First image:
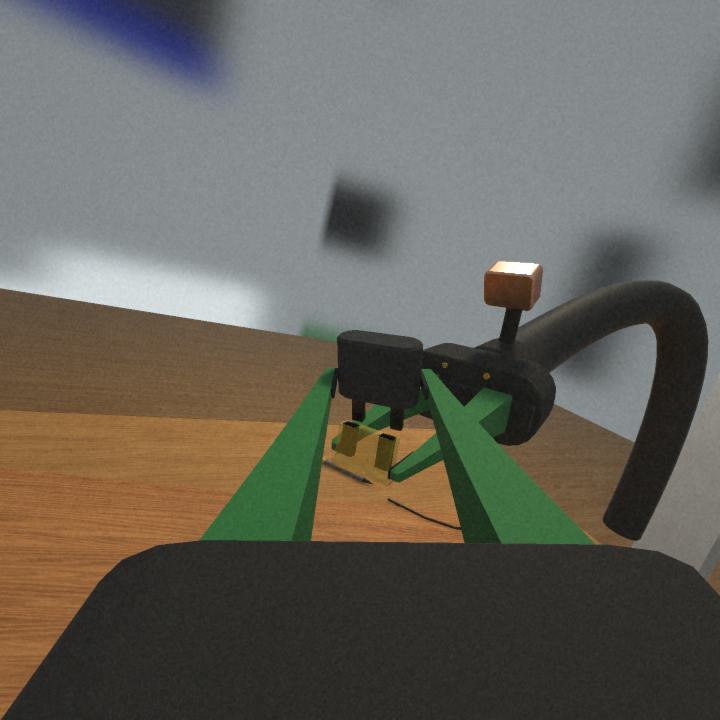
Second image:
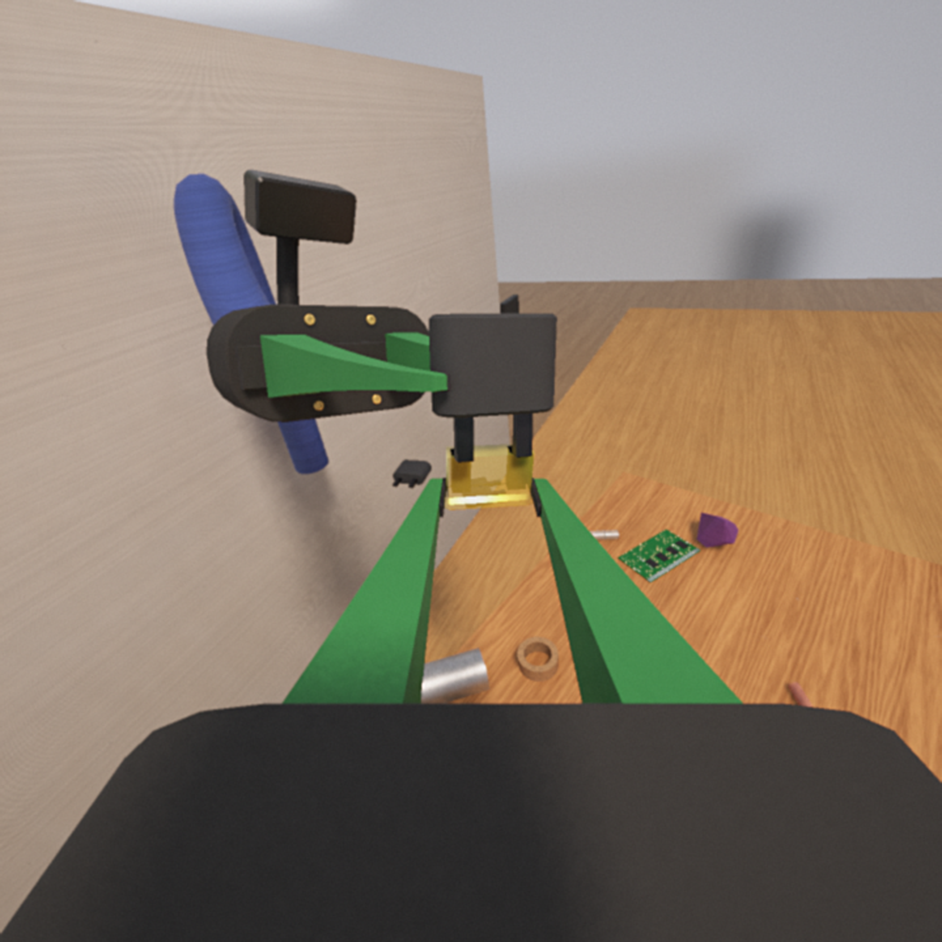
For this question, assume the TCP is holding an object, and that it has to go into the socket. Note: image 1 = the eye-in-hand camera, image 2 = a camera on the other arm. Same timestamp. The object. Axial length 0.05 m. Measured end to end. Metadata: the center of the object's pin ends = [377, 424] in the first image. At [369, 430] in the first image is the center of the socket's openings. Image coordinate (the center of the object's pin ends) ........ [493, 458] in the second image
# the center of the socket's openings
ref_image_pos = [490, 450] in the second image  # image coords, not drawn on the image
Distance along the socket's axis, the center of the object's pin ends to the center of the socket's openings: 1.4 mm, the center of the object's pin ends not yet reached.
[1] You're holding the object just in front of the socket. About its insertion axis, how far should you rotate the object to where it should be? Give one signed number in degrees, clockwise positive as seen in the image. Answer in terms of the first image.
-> +8°

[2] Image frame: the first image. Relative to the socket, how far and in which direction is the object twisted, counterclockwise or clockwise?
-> It's twisted 8° counterclockwise.

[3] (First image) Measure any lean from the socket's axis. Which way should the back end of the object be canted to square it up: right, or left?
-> It should be canted right.

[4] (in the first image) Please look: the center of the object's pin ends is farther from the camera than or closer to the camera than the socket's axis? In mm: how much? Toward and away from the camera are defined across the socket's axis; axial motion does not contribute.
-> 7.7 mm farther

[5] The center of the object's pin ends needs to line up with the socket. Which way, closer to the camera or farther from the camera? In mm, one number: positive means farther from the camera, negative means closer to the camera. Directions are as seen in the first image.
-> -7.7

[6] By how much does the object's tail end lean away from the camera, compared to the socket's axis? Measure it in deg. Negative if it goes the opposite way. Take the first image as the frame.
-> -14

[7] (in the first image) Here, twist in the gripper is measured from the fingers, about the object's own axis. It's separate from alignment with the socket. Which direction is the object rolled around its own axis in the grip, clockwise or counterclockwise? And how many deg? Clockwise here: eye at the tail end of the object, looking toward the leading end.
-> 22° clockwise

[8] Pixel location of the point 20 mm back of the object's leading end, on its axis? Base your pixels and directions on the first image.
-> [377, 391]

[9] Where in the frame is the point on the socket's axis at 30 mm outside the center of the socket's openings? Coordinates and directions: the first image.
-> [377, 374]

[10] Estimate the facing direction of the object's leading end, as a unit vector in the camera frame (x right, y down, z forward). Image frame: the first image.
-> [0.00, 0.92, 0.39]

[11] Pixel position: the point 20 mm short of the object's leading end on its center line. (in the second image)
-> [493, 403]

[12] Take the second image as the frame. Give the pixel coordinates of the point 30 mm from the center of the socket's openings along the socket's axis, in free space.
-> [493, 374]

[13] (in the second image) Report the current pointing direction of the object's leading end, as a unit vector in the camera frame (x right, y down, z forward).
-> [0.01, 0.96, 0.28]

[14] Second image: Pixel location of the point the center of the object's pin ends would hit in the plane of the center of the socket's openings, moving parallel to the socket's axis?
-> [493, 462]

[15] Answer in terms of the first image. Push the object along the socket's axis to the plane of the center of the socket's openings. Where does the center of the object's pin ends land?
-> [376, 426]

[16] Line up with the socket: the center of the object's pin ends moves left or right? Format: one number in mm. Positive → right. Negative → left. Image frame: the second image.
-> -1.5

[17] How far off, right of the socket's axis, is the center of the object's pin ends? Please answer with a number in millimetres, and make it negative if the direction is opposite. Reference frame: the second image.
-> 1.5
